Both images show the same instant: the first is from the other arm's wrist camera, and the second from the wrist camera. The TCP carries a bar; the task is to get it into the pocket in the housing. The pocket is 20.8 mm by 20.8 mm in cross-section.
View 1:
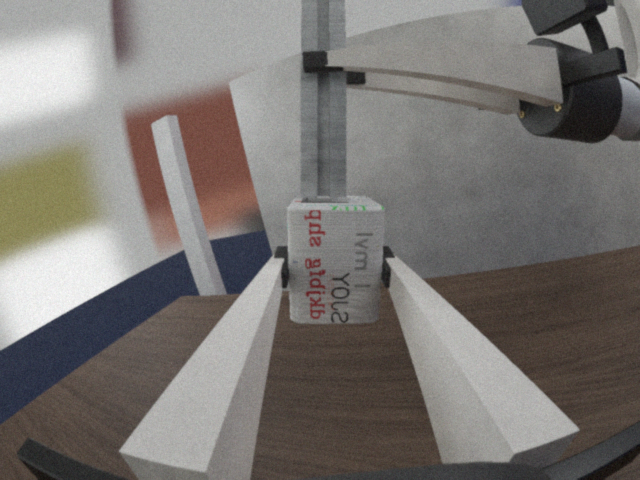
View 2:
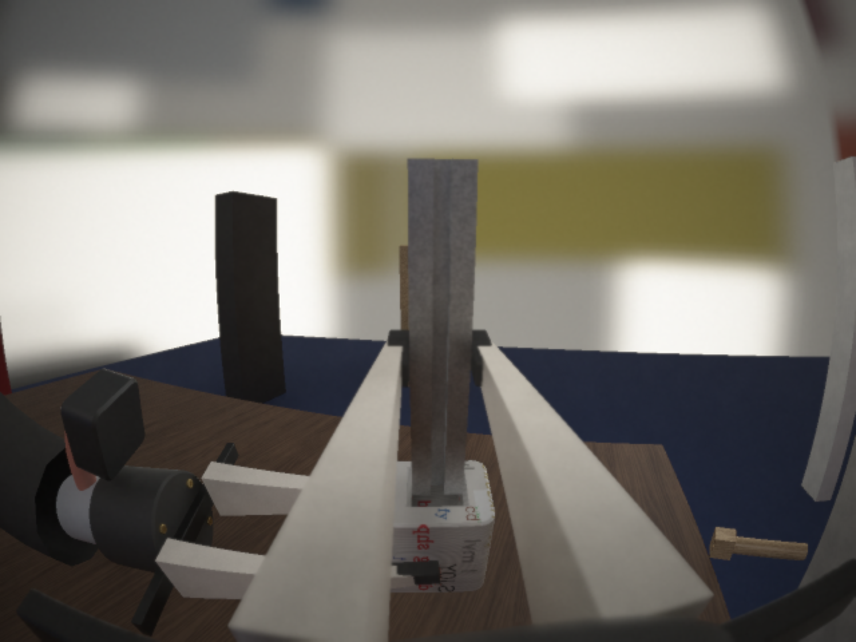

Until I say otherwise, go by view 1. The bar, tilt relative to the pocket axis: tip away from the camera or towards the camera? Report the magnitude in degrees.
0°
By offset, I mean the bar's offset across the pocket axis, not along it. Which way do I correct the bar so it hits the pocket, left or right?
right
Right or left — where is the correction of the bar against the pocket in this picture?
Right
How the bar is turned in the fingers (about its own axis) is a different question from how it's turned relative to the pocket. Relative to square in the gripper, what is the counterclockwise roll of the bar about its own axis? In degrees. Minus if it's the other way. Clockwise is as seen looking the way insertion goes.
0
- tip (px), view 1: (323, 195)
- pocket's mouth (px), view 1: (328, 200)
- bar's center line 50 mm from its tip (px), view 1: (323, 90)
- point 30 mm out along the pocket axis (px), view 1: (328, 136)
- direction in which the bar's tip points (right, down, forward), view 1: [0.00, 0.97, 0.23]
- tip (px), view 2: (436, 478)
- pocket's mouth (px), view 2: (436, 485)
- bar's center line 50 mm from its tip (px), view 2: (438, 374)
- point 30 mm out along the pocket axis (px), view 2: (438, 428)
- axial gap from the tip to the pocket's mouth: 2 mm
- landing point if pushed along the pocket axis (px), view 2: (436, 481)
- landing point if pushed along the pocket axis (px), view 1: (323, 200)
